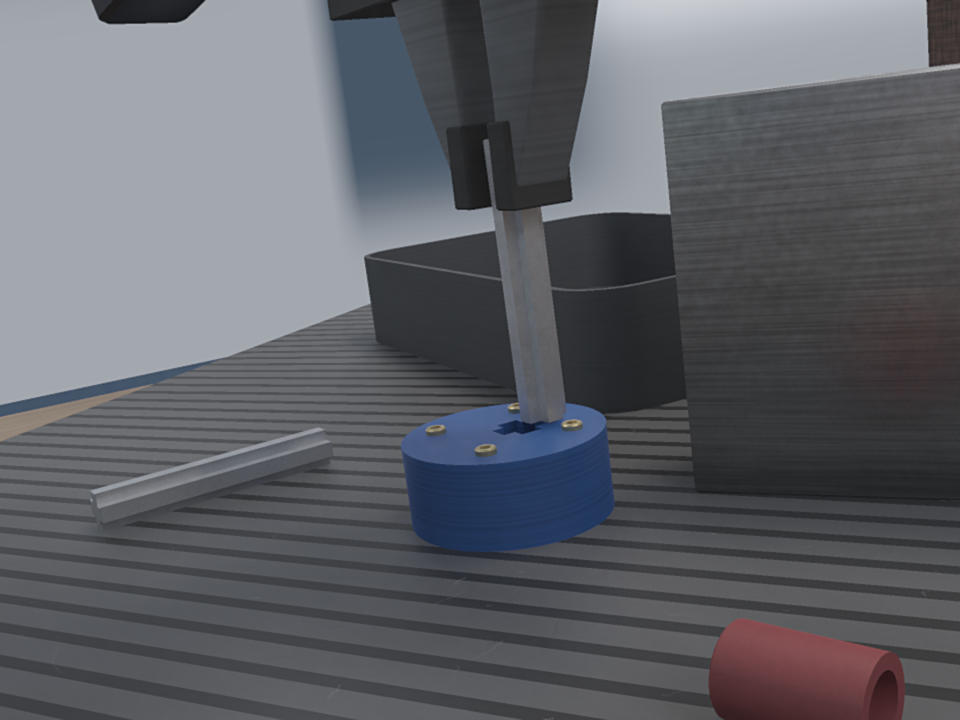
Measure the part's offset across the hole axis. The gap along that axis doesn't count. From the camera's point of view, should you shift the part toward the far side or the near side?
The near side

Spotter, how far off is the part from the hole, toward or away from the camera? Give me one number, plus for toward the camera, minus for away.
-2.1 mm

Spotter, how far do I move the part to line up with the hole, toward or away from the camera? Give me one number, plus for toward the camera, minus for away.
+2.1 mm

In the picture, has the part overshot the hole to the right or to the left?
It has overshot to the right.

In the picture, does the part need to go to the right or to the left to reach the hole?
It needs to go to the left.
